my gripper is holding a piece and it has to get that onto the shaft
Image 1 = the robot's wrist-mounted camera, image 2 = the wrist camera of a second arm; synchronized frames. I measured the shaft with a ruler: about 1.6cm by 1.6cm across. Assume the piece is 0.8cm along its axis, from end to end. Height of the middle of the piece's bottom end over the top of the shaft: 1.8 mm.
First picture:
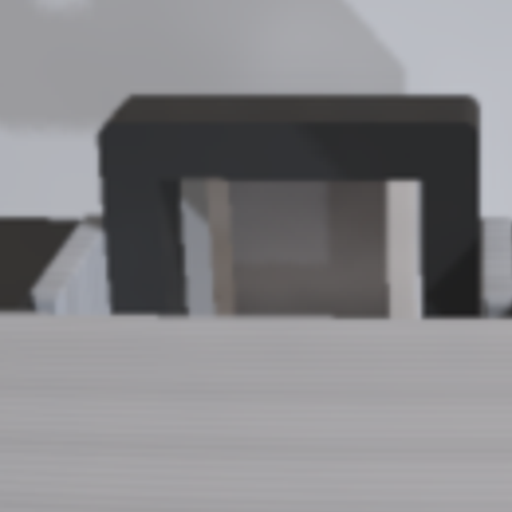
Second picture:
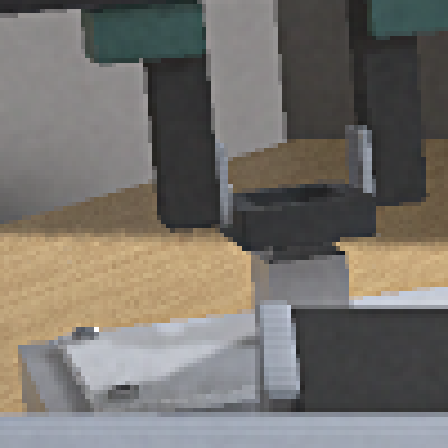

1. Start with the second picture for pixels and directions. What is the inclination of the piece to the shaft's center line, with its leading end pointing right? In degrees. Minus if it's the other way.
0
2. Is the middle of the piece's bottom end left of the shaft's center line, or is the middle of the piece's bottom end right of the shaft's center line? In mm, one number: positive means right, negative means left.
0
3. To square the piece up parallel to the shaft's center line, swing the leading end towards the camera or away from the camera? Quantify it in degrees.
0°
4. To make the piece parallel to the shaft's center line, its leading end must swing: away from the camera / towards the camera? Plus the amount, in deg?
0°
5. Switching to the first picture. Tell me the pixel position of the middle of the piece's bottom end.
(303, 264)
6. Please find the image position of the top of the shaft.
(309, 251)
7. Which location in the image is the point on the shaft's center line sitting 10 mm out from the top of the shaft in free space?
(295, 300)
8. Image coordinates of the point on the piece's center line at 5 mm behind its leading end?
(296, 288)
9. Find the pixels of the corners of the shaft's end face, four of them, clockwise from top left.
(228, 175), (386, 176), (389, 324), (235, 323)
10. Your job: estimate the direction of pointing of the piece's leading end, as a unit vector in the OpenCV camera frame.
[0.00, -0.27, 0.96]
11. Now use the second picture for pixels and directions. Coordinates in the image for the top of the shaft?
(296, 242)
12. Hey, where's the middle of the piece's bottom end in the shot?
(295, 234)
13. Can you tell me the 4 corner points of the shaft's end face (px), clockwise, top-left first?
(260, 241), (317, 234), (334, 243), (274, 251)
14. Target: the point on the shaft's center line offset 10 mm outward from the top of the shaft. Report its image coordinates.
(292, 193)
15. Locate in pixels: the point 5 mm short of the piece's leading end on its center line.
(293, 209)
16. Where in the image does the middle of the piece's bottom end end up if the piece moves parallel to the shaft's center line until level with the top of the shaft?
(296, 243)
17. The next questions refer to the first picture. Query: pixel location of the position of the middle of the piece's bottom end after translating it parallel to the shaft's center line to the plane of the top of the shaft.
(306, 256)
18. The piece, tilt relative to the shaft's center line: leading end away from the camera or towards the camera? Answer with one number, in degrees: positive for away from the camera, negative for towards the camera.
0
